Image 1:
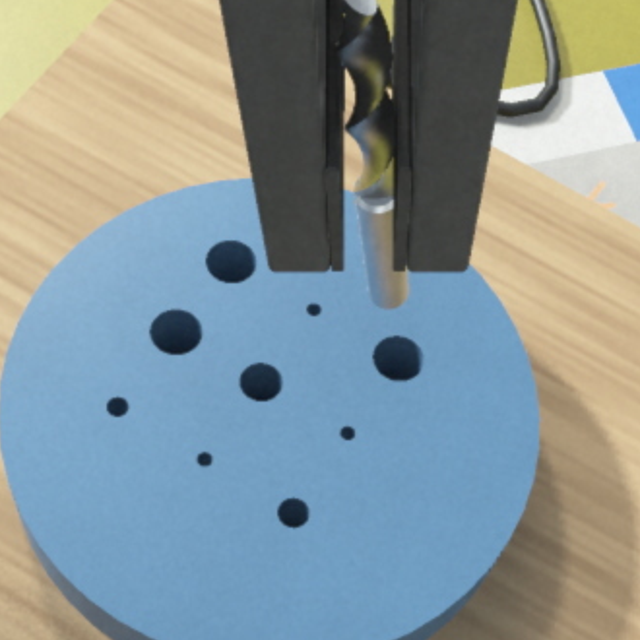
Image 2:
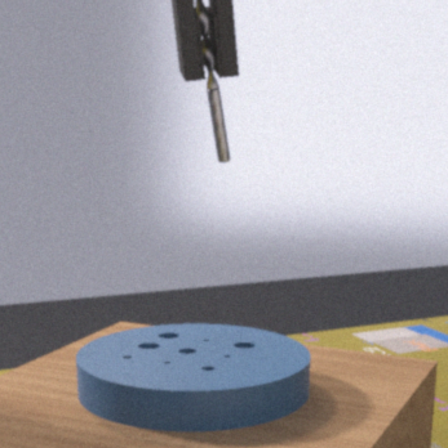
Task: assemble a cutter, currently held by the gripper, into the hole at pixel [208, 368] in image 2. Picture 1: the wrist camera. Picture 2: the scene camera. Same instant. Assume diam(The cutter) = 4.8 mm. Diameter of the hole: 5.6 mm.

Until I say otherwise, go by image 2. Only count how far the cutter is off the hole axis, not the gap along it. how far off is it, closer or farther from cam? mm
closer, 3 mm

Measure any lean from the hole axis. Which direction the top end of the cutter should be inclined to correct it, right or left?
It should be inclined to the right.

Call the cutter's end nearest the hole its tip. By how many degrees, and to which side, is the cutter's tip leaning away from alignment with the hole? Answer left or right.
9 degrees, right

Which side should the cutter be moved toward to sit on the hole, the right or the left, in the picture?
left

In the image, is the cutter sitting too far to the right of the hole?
Yes

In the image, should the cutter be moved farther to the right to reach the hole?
No

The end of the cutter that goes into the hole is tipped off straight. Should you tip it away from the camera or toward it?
toward

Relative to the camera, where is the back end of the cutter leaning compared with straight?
Toward the camera

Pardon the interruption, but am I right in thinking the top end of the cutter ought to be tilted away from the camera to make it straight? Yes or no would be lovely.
Yes
